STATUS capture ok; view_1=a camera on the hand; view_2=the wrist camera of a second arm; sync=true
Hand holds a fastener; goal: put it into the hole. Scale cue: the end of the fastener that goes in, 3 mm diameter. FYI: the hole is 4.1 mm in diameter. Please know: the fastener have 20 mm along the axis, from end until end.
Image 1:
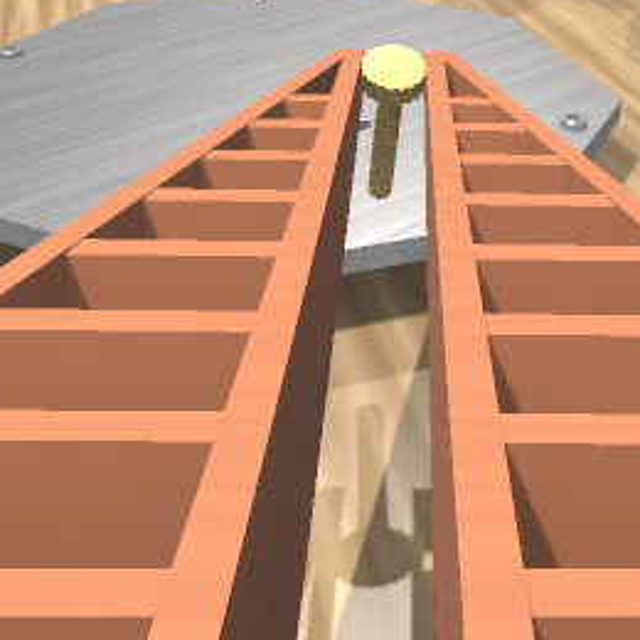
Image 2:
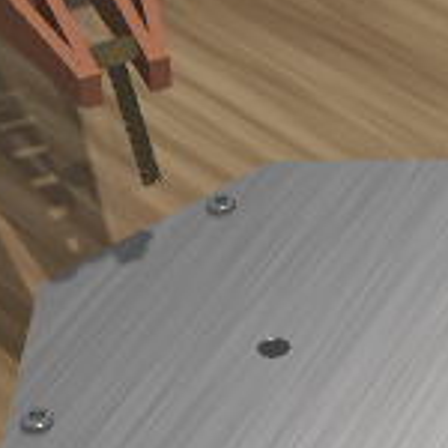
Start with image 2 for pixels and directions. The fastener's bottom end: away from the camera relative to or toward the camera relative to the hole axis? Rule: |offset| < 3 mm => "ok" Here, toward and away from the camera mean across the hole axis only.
Away
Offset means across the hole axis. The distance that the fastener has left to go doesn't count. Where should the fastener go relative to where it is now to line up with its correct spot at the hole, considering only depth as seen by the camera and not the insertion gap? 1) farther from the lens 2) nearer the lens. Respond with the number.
2
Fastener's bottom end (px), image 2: (152, 182)
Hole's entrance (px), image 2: (273, 347)
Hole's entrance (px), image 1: (357, 124)
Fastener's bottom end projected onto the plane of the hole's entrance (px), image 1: (378, 241)
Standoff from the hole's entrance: 7.0 mm
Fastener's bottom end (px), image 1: (379, 190)
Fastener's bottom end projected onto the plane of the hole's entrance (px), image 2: (157, 223)
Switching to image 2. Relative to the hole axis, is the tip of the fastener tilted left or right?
Right
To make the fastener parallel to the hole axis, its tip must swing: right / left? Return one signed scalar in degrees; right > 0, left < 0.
-10
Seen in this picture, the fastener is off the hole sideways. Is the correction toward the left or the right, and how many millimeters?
Toward the right, 14.3 mm
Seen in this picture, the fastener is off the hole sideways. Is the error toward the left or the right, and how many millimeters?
Toward the left, 14.3 mm
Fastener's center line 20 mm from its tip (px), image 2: (110, 46)
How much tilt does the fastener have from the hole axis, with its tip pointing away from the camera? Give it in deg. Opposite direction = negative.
-19
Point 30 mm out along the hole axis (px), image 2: (258, 155)
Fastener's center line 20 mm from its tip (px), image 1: (393, 68)
